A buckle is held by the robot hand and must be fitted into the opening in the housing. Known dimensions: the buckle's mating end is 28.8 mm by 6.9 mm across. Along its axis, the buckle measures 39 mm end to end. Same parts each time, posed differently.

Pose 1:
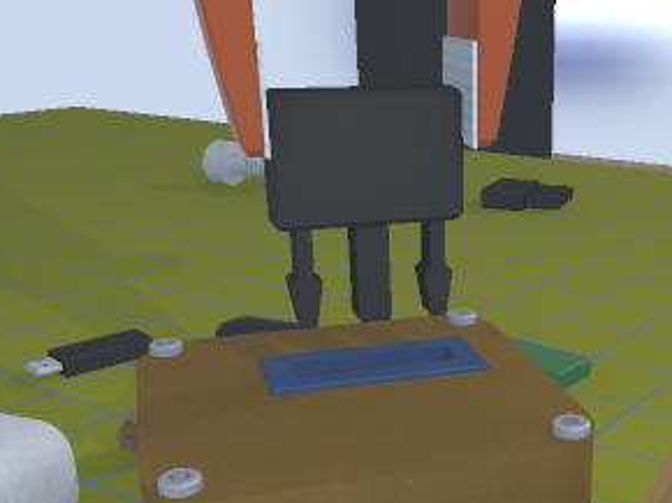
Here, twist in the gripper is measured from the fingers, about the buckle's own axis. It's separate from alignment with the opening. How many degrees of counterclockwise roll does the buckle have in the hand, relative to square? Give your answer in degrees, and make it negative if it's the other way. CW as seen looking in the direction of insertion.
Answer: 0

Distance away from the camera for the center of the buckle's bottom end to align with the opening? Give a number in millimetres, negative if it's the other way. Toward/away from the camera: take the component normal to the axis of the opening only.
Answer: 0.0

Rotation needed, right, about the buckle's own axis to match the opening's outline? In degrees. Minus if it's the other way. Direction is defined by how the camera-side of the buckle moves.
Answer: 0

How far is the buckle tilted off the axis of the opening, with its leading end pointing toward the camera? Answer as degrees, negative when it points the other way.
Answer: 0

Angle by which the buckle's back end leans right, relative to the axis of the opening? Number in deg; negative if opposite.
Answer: 0
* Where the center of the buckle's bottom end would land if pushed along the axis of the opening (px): (373, 360)
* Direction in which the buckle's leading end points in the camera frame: [-0.01, 0.93, 0.37]

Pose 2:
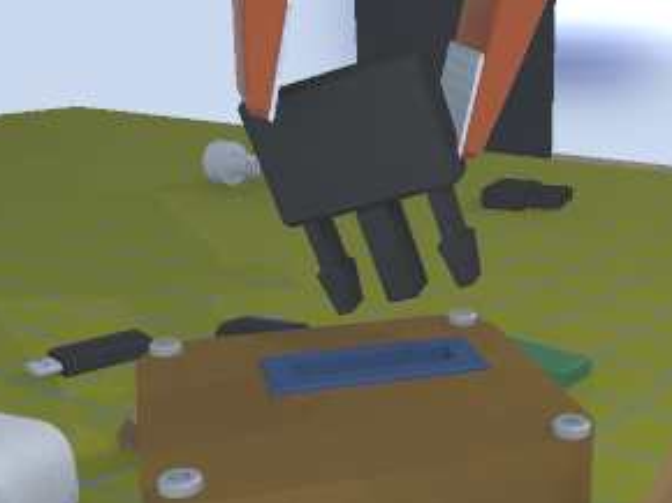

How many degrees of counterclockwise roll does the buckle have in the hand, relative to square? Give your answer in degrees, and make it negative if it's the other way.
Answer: -34

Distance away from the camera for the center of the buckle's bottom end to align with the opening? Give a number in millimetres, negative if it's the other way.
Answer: 1.4

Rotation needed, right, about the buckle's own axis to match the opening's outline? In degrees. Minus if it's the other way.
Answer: 32

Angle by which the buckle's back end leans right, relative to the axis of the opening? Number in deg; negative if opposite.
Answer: -17
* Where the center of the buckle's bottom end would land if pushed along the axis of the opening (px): (411, 361)
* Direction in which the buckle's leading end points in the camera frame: [0.29, 0.88, 0.38]

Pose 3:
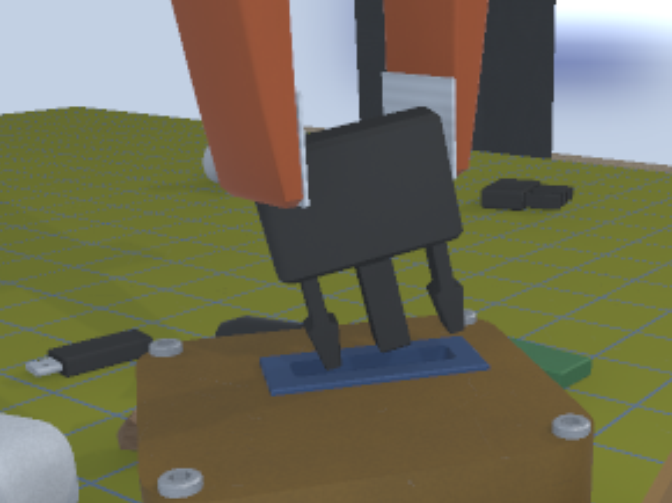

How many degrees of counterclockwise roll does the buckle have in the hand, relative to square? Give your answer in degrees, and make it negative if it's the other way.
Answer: -31

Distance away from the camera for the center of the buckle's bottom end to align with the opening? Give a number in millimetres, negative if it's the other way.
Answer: -1.0

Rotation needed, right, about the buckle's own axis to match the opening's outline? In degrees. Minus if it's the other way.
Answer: 1

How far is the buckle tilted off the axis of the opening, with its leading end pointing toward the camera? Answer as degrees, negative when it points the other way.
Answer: -4

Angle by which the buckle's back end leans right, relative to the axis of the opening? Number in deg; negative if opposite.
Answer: -11
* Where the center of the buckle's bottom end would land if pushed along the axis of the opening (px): (393, 357)
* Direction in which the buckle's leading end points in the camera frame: [0.17, 0.88, 0.45]

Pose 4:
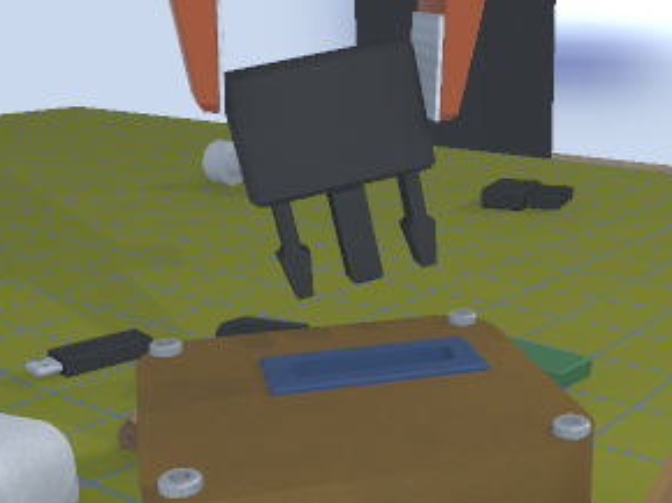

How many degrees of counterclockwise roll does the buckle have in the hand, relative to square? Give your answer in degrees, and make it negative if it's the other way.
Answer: 0

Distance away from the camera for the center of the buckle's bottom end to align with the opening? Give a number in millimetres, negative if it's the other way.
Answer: -6.5

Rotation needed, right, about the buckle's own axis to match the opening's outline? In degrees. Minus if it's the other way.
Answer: 0

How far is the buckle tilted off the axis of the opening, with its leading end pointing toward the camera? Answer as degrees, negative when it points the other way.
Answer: -1

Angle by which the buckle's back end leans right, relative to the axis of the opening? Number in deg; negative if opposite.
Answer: -10
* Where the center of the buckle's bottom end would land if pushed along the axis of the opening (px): (368, 348)
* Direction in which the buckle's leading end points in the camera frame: [0.16, 0.90, 0.40]

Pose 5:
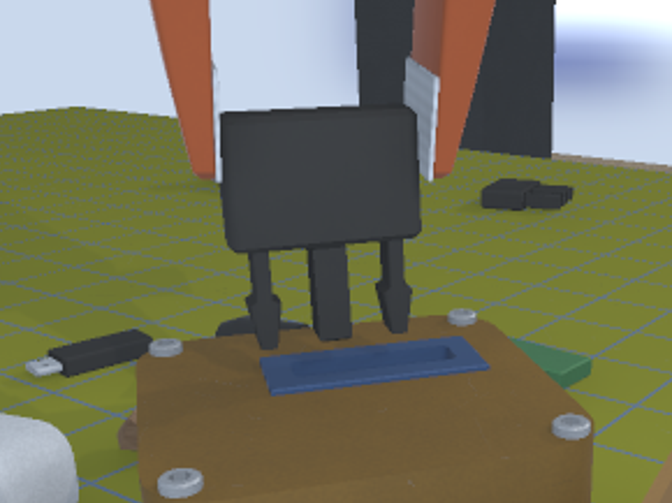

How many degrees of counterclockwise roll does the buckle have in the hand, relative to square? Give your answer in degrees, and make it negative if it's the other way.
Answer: 0

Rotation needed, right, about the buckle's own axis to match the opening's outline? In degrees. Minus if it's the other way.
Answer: -1

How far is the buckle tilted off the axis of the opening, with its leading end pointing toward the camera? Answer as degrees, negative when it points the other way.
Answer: 0

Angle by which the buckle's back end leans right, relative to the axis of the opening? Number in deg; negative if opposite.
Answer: -1
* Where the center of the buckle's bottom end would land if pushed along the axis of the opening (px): (334, 362)
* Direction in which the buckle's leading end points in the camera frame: [0.01, 0.93, 0.37]

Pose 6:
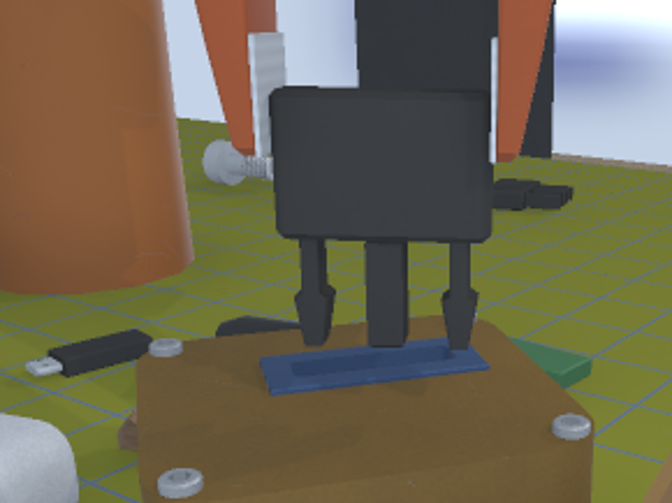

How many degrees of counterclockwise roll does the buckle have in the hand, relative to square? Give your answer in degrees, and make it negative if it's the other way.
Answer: 0

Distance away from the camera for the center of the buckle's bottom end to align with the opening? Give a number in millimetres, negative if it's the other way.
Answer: 18.3

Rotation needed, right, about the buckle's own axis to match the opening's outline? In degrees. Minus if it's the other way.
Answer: 21

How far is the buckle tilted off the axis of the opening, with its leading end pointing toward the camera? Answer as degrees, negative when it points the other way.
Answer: 2

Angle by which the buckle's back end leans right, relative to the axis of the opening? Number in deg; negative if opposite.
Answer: 1
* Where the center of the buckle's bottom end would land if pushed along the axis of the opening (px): (391, 398)
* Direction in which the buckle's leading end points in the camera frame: [-0.02, 0.94, 0.34]

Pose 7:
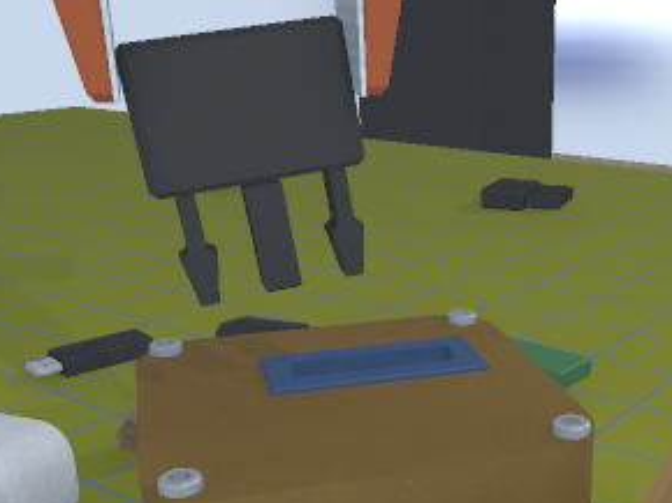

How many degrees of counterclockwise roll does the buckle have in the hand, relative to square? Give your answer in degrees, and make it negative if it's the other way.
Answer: 0

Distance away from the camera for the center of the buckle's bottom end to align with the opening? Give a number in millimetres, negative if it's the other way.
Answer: 12.3

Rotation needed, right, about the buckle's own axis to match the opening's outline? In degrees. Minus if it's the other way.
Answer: 0

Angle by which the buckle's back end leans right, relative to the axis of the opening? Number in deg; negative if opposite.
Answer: -7
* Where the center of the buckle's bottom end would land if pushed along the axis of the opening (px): (290, 390)
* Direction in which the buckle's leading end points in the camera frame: [0.12, 0.92, 0.37]

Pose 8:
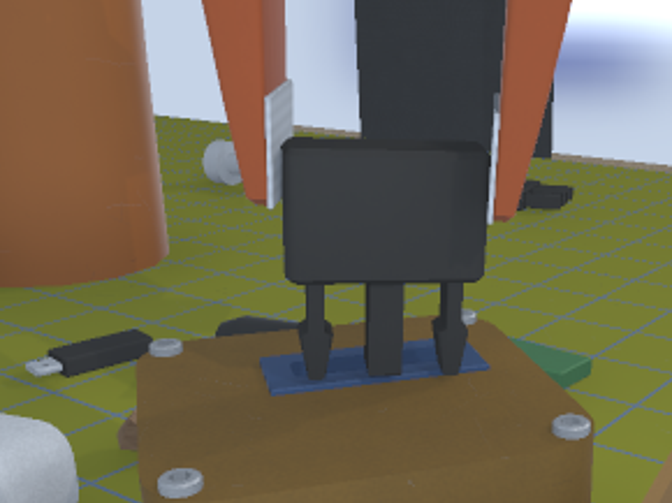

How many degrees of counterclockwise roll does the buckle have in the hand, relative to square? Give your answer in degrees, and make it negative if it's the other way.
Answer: 13

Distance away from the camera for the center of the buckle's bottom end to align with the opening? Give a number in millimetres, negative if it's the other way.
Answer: 7.2

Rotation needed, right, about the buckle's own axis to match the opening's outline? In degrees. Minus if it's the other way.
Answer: 6

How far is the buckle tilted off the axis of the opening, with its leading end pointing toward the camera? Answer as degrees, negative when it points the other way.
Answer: -4

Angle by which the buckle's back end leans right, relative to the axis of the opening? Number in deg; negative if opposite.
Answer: 3
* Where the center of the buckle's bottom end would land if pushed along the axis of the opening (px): (382, 374)
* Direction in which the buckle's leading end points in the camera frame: [-0.07, 0.90, 0.43]
